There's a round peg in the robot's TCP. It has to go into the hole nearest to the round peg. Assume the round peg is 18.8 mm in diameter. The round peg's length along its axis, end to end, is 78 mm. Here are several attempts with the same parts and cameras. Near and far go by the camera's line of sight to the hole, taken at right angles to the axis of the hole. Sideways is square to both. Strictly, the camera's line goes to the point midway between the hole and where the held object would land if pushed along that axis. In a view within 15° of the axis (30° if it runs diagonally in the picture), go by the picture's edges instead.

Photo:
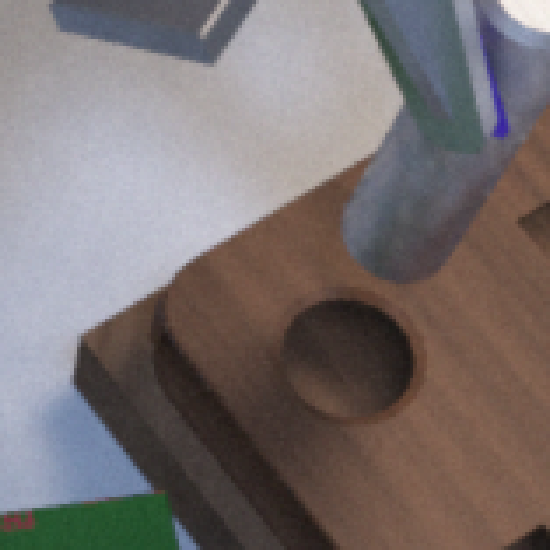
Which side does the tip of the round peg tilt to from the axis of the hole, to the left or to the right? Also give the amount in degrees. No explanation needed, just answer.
Left, 7 degrees
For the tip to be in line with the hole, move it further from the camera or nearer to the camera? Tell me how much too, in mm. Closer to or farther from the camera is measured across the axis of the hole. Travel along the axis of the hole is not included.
Nearer, 9.6 mm
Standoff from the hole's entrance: 25.5 mm

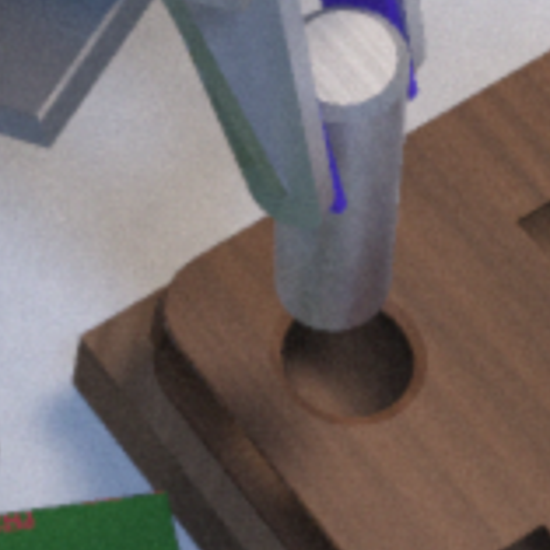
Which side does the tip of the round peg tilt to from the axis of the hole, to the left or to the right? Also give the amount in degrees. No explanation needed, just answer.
Right, 6 degrees
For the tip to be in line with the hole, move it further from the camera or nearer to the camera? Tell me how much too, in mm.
Further, 3.9 mm
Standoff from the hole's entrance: 28.8 mm

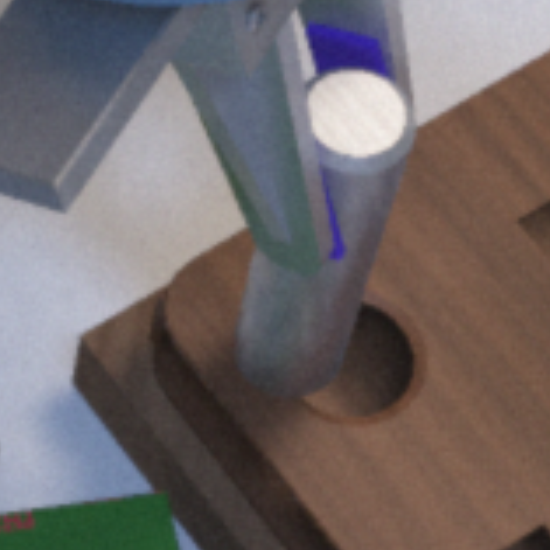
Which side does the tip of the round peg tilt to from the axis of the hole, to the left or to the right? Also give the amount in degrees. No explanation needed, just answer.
0 degrees
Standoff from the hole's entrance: 0.2 mm

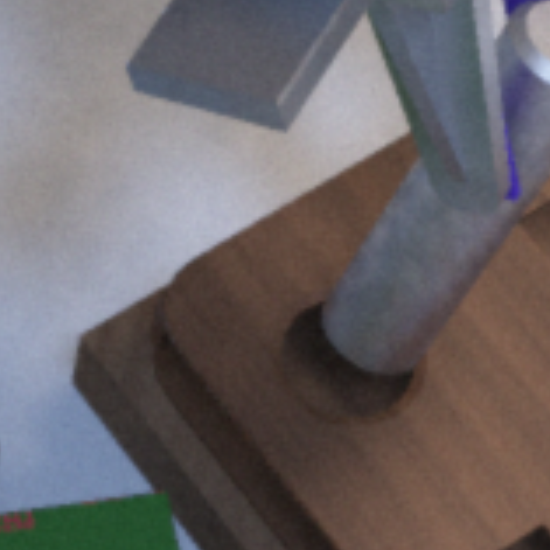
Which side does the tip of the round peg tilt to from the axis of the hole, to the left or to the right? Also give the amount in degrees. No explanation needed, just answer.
Left, 11 degrees
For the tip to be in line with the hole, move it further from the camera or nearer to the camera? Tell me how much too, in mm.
Nearer, 3.2 mm
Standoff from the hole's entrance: 3.2 mm
